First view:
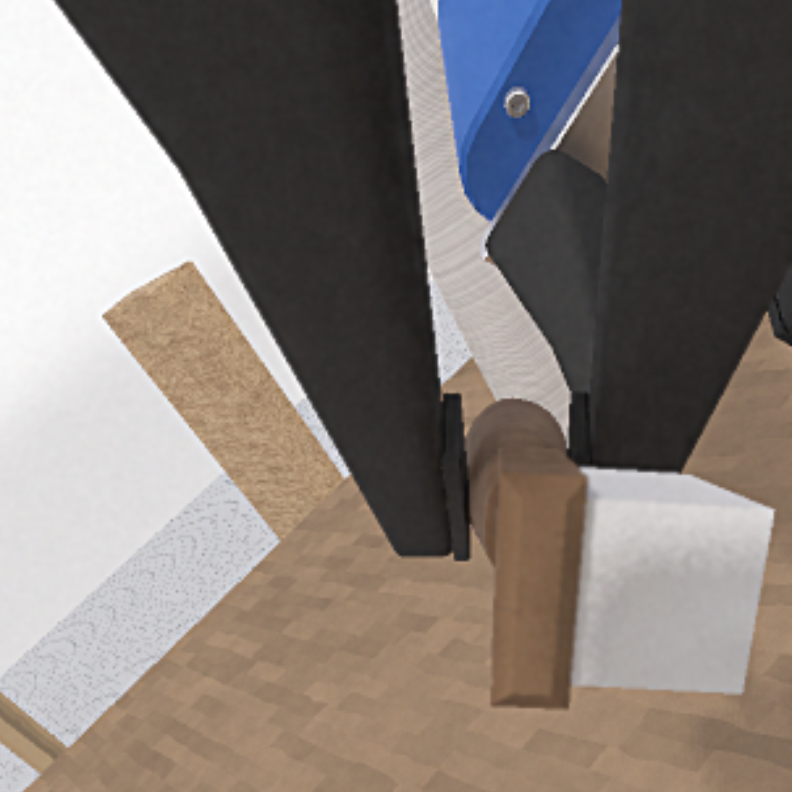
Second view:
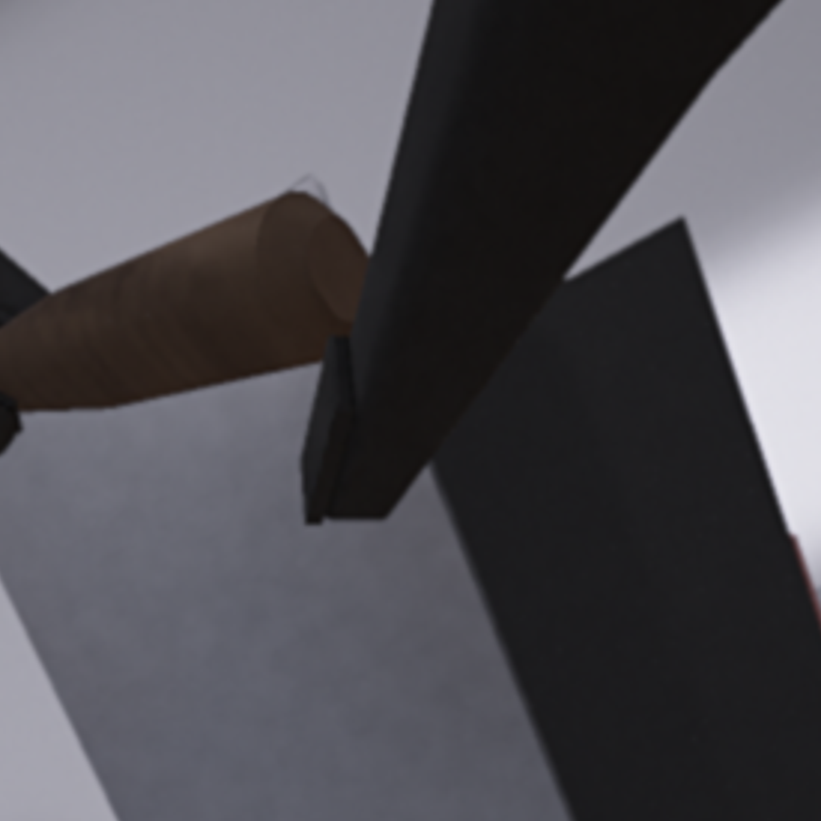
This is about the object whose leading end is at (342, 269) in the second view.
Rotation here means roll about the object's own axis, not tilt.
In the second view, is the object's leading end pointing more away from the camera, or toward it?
Toward
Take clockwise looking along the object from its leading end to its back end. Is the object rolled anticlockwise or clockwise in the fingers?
Anticlockwise
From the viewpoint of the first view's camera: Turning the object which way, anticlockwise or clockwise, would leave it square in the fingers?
Anticlockwise
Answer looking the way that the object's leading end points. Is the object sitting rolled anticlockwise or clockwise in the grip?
Clockwise
